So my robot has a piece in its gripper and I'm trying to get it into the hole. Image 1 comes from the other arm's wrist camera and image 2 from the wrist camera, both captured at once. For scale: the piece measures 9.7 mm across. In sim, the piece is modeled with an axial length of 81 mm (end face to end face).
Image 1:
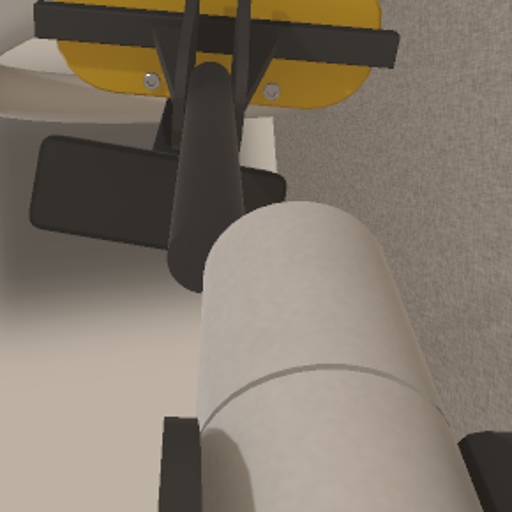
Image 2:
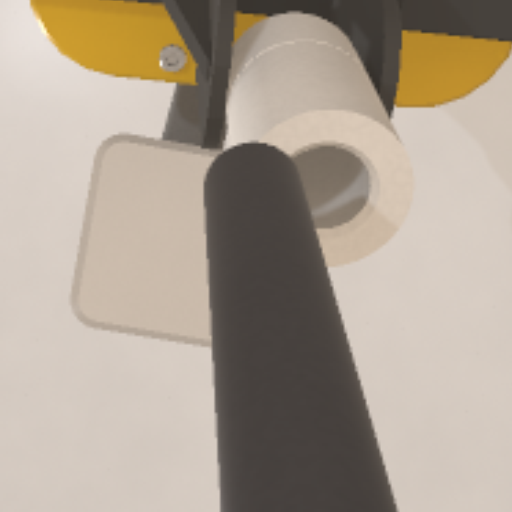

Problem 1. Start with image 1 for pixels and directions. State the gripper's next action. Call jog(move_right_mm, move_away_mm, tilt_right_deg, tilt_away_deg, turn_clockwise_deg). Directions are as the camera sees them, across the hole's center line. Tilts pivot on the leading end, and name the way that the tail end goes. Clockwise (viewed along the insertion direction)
jog(9.4, -2.3, 1, -4, 0)
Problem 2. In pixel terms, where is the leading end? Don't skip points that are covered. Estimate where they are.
[208, 258]
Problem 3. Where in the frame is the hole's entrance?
[294, 281]
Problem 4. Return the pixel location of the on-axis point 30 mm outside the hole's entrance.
[275, 159]
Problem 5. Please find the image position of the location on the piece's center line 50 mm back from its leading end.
[209, 124]
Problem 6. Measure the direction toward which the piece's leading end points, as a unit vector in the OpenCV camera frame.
[0.00, 0.36, -0.93]
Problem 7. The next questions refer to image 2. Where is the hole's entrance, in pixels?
[325, 191]
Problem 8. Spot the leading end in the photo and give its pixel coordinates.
[252, 188]
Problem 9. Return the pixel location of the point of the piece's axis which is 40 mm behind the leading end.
[293, 430]
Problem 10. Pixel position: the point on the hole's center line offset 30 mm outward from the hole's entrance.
[374, 354]
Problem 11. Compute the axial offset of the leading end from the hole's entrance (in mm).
8 mm
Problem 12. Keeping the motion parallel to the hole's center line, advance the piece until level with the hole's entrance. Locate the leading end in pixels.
[246, 153]
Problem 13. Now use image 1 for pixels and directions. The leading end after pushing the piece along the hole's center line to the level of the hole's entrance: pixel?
[205, 303]
